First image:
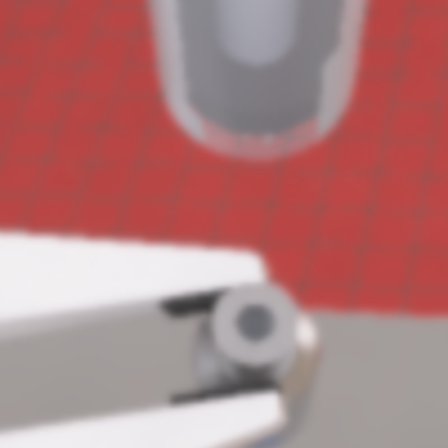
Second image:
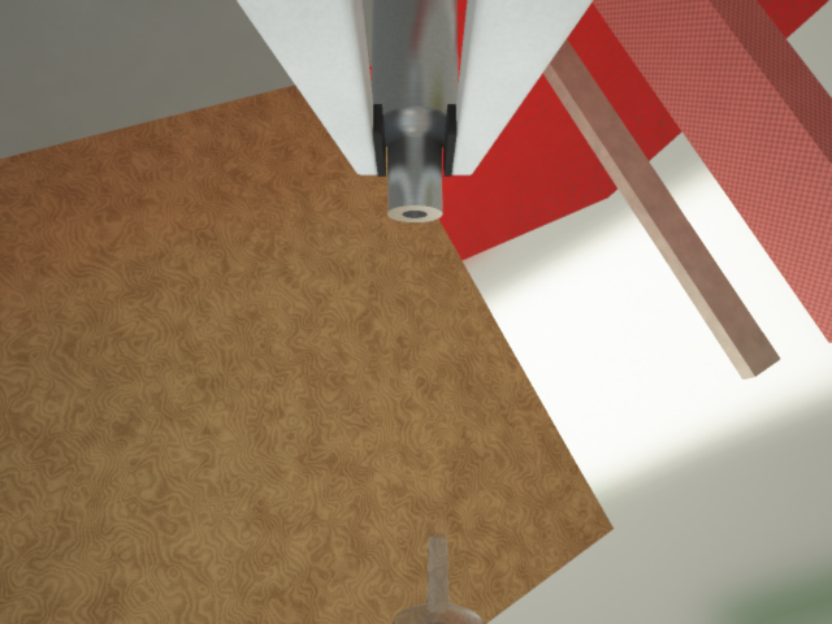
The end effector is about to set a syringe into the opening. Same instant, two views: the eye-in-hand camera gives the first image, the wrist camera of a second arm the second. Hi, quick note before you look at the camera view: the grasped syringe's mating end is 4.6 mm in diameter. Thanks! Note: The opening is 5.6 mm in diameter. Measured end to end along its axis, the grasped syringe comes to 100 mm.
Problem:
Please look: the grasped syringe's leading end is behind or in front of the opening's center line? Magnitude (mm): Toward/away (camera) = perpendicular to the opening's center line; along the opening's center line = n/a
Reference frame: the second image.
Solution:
Behind, 0.9 mm
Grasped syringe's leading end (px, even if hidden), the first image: (257,127)
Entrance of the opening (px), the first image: (255,322)
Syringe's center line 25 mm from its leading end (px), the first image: (257,34)
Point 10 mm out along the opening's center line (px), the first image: (255,305)
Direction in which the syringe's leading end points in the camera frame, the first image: [-0.03, 0.24, 0.97]
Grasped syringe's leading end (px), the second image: (437,535)
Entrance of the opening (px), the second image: (414,214)
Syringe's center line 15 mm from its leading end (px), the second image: (438,612)
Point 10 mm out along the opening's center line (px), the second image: (414,259)
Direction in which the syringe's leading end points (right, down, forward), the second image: [0.00, -0.99, 0.11]
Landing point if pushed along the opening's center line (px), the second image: (436,215)
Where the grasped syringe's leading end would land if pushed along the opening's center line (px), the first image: (257,289)
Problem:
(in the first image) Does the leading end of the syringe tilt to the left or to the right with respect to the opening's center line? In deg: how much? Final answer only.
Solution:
0°
